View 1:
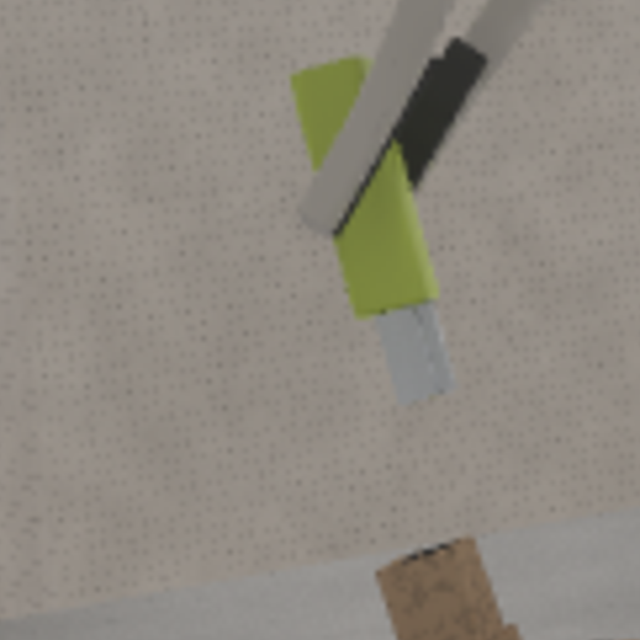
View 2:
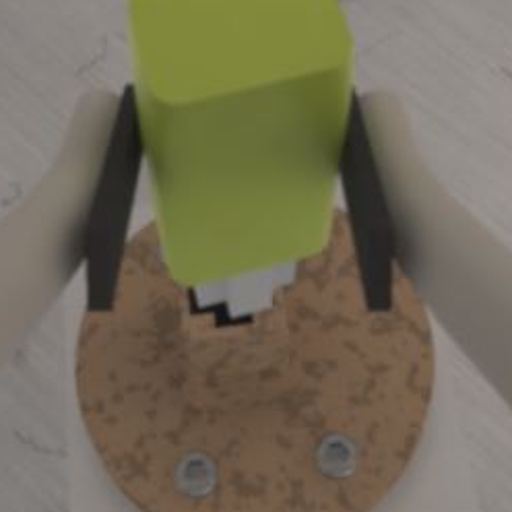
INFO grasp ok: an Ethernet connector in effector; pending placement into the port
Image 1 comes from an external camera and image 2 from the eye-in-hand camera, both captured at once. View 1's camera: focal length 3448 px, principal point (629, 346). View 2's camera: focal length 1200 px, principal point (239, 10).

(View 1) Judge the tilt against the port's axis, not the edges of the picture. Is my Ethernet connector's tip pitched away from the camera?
No.
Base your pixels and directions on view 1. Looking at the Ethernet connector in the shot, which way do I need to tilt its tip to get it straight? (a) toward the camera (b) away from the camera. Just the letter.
b
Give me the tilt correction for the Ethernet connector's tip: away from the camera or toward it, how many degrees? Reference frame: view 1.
Away from the camera, 2°
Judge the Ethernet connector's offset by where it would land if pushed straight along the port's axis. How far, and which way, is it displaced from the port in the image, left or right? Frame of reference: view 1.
7.7 mm right
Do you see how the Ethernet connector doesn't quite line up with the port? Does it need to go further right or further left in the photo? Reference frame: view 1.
It needs to go further left.
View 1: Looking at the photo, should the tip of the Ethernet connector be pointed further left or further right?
It should be pointed further right.
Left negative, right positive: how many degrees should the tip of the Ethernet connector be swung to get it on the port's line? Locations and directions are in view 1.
3°
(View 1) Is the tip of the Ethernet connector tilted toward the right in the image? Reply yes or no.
no
